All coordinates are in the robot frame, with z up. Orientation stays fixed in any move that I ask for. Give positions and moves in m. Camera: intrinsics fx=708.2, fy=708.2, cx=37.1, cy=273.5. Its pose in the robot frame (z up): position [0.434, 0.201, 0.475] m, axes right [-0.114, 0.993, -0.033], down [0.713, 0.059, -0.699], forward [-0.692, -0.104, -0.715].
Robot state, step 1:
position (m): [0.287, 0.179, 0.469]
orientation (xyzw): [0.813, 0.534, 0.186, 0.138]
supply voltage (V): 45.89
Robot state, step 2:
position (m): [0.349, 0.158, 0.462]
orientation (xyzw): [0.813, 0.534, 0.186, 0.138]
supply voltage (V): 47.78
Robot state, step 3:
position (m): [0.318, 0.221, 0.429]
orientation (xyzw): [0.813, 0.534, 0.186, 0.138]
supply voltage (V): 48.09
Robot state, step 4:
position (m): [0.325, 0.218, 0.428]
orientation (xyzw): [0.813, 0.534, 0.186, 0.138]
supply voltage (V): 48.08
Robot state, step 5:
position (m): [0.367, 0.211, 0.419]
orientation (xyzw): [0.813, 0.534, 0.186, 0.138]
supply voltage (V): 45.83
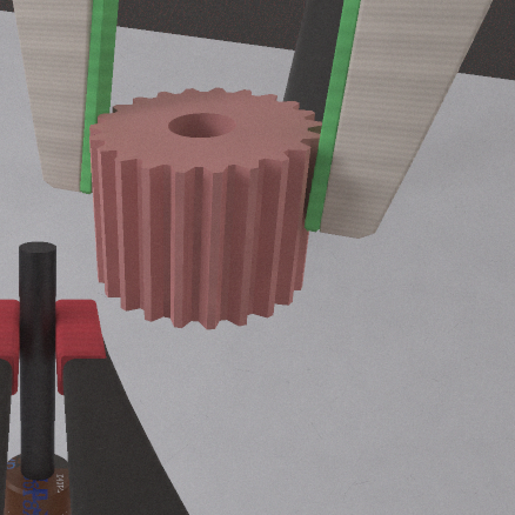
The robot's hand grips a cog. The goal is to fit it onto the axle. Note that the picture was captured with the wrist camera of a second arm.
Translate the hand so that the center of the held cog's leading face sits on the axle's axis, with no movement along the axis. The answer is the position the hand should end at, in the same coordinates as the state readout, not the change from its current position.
[0.347, 0.187, 0.409]
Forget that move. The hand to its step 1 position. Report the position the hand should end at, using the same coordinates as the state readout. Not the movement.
[0.287, 0.179, 0.469]
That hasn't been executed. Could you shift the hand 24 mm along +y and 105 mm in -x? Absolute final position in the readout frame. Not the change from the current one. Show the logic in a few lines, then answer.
Now at [0.367, 0.211, 0.419]
Move by [-0.105, 0.024, 0.000]
x: 0.367 - 0.105 = 0.262
y: 0.211 + 0.024 = 0.235
z: 0.419 + 0.000 = 0.419
Answer: [0.262, 0.235, 0.419]
